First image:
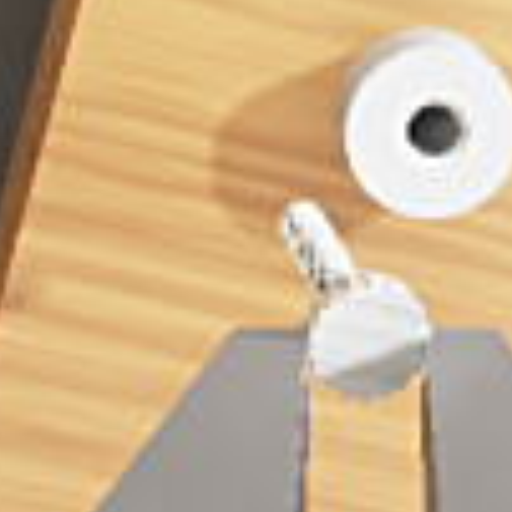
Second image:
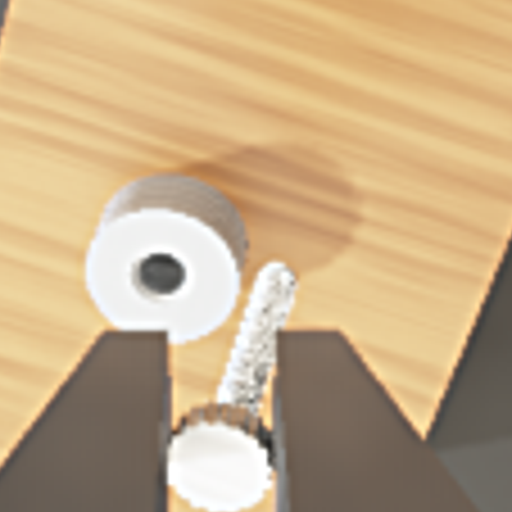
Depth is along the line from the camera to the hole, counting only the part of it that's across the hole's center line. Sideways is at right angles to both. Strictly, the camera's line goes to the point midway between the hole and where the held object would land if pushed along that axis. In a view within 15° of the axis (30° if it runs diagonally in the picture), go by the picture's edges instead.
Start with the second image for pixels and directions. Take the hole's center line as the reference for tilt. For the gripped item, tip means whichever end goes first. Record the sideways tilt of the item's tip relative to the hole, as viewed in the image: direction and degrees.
Right, 3°
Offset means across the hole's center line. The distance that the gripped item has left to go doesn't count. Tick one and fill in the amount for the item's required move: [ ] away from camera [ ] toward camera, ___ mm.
Away from camera, 6.6 mm
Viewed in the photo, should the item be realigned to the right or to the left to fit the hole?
Left
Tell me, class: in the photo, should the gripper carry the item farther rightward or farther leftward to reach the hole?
It should carry it farther leftward.
